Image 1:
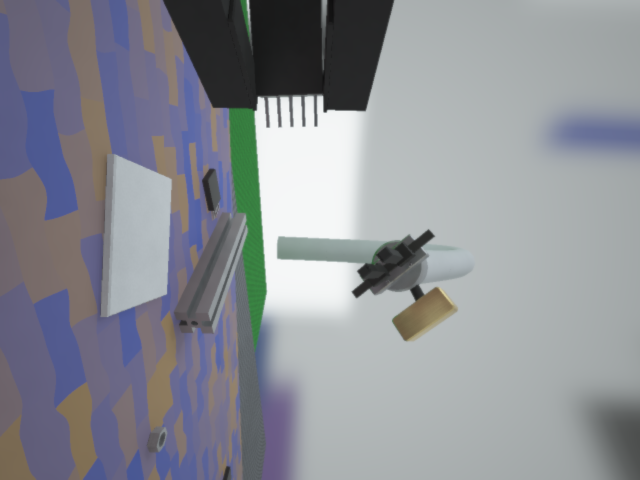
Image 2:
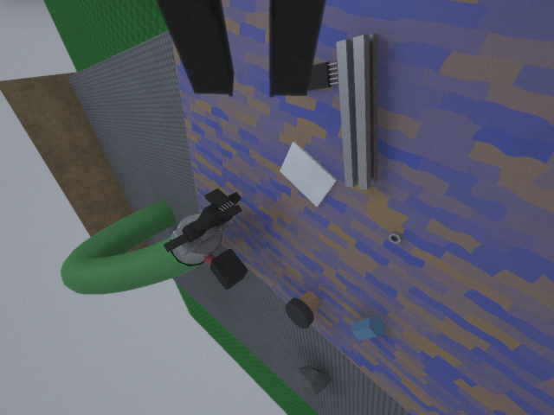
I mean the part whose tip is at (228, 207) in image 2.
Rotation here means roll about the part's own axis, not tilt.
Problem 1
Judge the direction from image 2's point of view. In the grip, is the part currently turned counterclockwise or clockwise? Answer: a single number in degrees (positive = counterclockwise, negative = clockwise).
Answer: +5

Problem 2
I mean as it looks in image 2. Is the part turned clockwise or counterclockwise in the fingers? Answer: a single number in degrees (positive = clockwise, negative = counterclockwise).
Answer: -5
